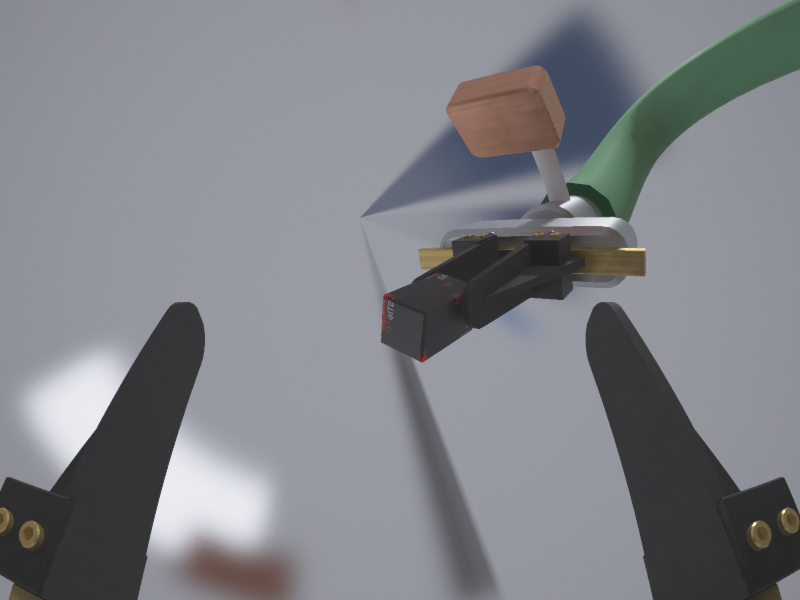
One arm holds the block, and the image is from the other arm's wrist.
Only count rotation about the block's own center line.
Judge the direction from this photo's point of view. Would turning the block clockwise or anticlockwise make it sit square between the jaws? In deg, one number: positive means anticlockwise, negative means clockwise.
15
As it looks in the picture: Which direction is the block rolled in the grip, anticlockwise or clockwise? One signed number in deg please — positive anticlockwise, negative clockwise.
-15
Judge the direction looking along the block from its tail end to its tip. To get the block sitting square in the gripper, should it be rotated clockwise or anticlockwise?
Clockwise
